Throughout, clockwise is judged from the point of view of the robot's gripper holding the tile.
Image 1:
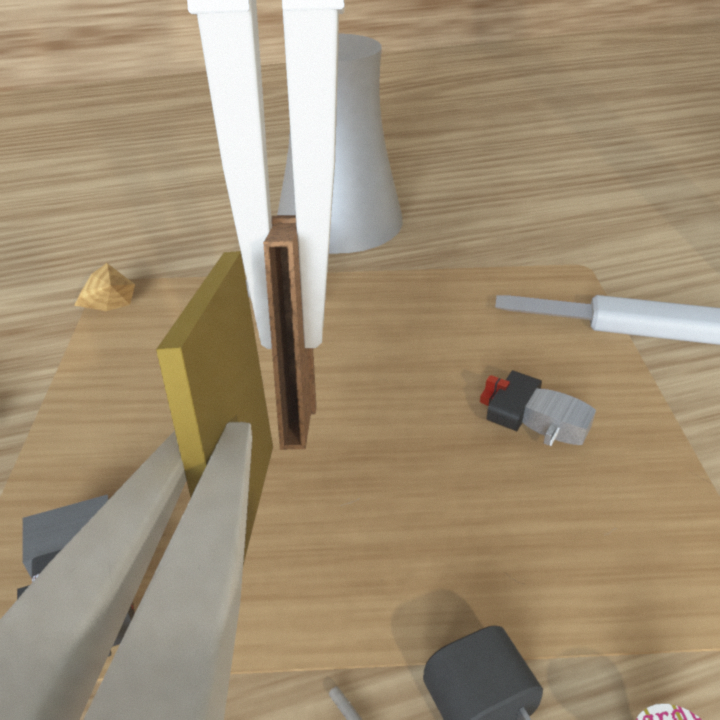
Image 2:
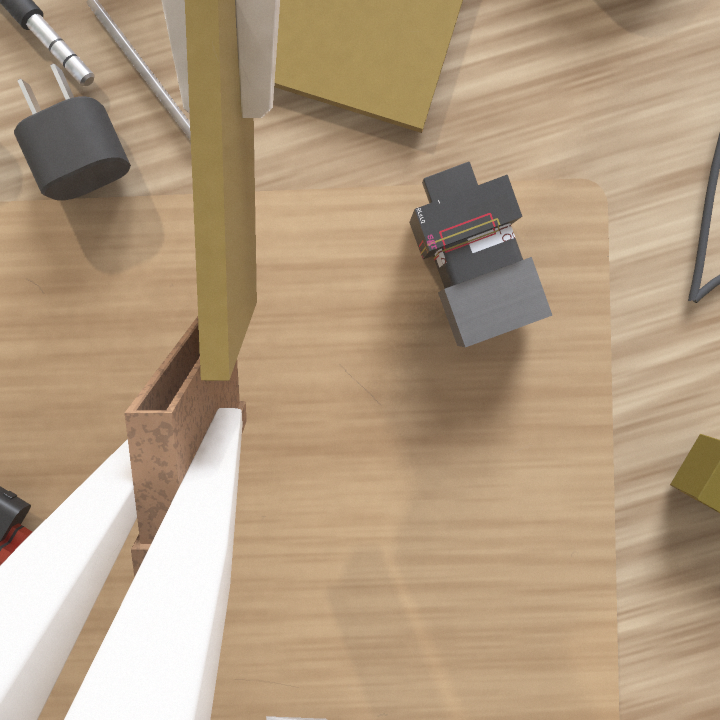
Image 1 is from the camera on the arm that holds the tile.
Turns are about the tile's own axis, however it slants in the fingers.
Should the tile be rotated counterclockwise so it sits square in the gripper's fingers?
no

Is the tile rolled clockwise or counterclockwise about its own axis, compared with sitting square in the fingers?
counterclockwise
